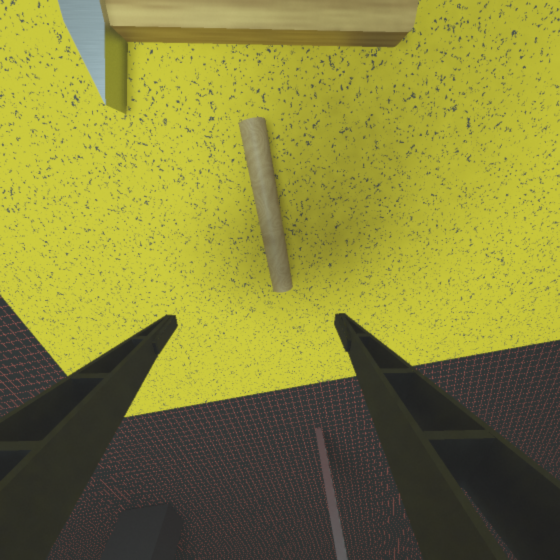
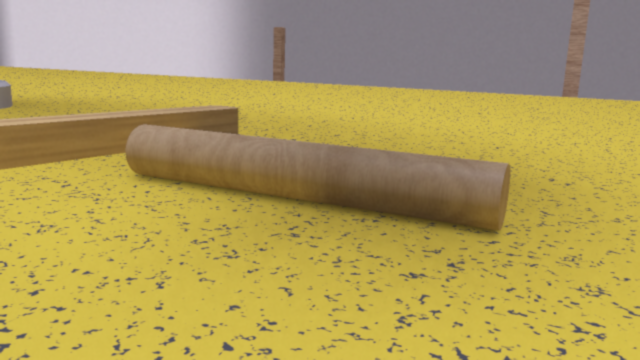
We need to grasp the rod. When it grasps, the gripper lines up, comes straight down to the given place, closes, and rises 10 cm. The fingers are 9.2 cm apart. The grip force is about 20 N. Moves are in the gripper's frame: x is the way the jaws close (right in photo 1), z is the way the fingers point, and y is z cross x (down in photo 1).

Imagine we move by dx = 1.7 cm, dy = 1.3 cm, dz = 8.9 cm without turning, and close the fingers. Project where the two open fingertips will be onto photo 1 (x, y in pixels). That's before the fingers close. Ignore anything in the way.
(233, 279) and (327, 279)

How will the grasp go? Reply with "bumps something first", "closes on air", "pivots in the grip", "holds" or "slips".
holds
